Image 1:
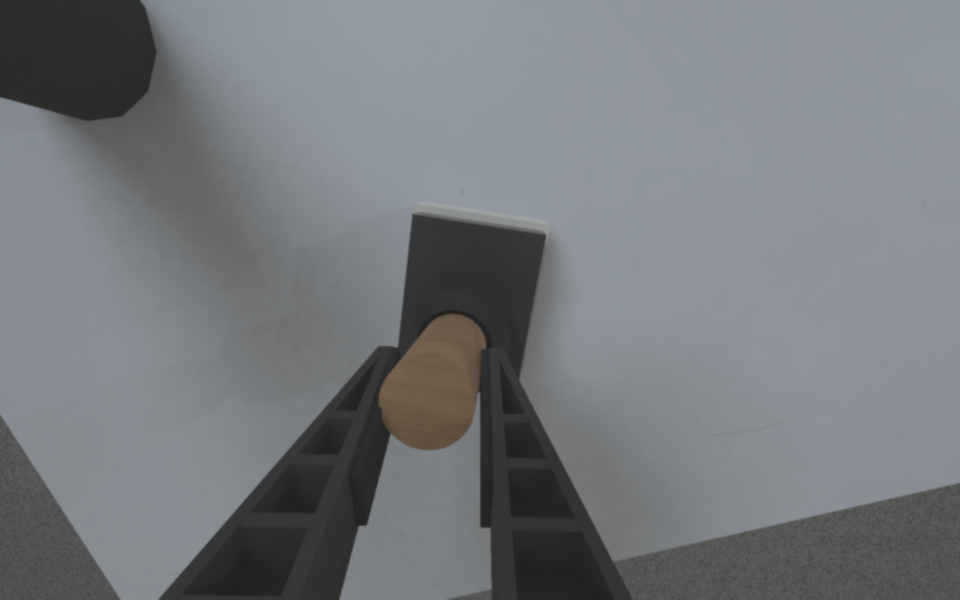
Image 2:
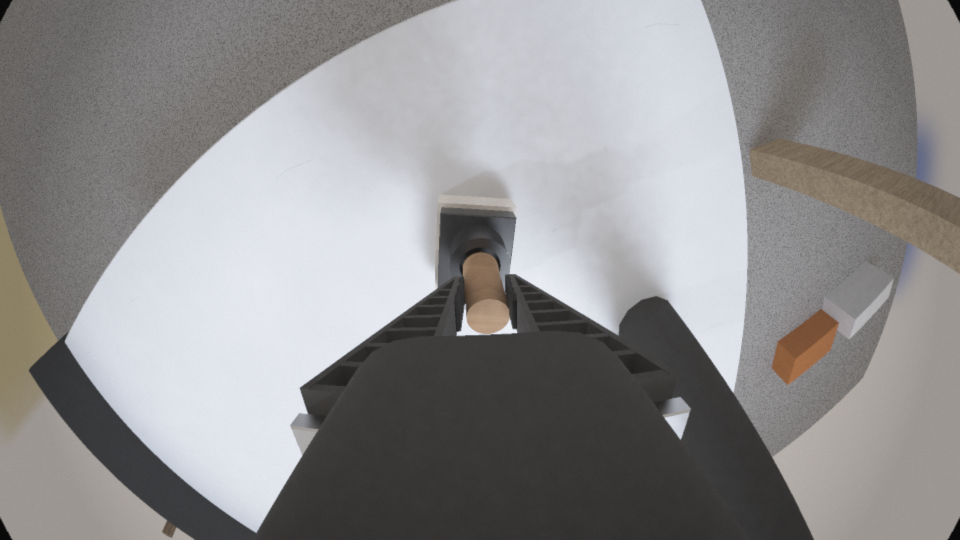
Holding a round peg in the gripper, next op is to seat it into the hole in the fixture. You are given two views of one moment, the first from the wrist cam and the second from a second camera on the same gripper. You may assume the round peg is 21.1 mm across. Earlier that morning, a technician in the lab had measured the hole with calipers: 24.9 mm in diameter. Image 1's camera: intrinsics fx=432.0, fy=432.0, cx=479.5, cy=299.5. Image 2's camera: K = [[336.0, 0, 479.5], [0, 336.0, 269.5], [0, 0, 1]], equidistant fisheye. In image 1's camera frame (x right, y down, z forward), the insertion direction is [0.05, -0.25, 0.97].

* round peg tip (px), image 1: (453, 345)
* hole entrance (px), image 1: (453, 346)
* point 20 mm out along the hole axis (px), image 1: (446, 371)
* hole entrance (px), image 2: (480, 266)
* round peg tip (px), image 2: (480, 268)
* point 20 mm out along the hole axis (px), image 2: (482, 281)
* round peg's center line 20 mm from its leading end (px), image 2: (483, 286)
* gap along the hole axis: 1.0 mm
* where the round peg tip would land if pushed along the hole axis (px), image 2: (480, 267)
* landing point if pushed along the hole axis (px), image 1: (453, 344)

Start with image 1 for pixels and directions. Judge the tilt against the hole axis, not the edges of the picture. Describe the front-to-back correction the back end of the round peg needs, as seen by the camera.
Leaning away from the camera

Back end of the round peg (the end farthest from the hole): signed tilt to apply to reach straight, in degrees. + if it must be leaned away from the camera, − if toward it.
4°

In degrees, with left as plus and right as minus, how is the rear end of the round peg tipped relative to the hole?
+2°

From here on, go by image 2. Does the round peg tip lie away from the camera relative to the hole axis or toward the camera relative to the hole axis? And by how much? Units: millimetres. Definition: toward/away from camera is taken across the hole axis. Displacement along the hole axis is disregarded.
0.6 mm away

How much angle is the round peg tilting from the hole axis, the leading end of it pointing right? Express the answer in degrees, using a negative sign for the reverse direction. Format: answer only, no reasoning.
-1

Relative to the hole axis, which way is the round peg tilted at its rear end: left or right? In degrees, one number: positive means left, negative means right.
-1
